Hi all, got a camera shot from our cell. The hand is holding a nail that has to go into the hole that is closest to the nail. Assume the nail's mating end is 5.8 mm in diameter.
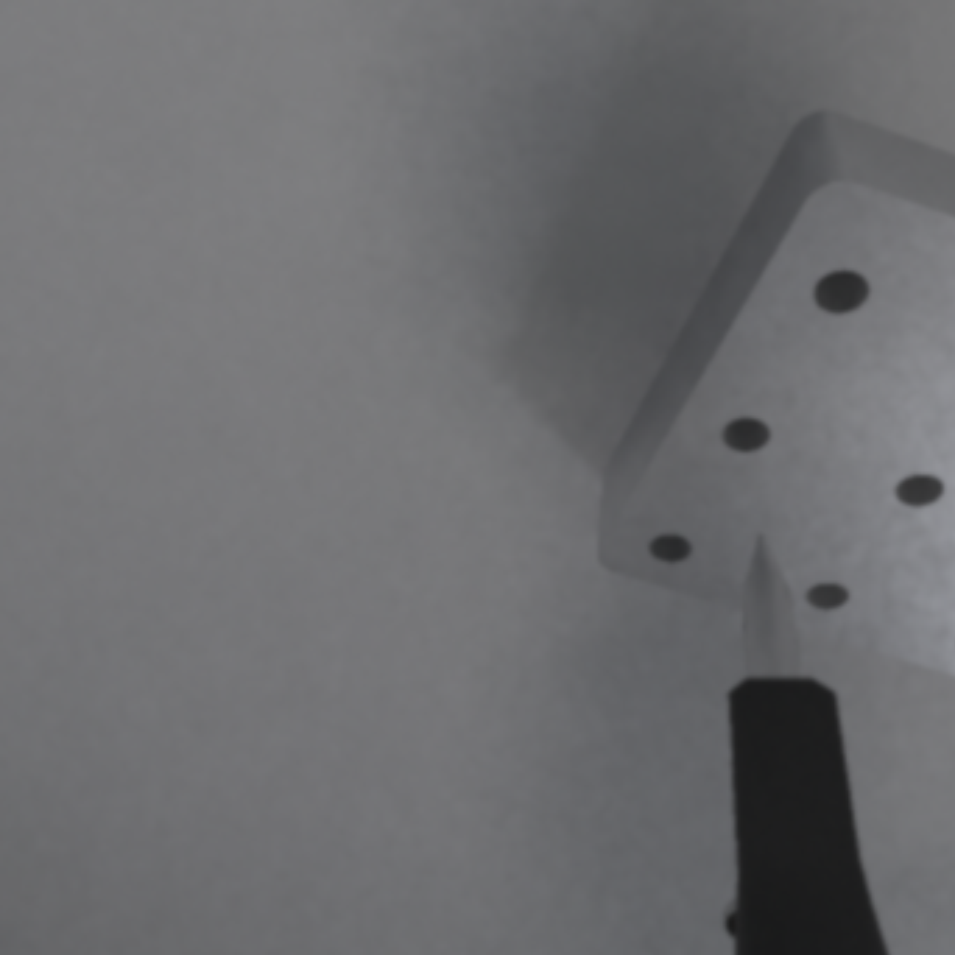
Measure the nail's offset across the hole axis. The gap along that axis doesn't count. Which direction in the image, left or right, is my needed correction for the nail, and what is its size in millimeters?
Left, 0.9 mm
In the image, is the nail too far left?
No
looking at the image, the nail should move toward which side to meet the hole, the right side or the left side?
the left side
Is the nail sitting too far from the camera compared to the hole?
No
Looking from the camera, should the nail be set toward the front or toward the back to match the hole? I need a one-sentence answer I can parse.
It should be set toward the back.
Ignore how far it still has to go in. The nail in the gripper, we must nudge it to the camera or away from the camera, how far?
Away from the camera, 1.9 mm.
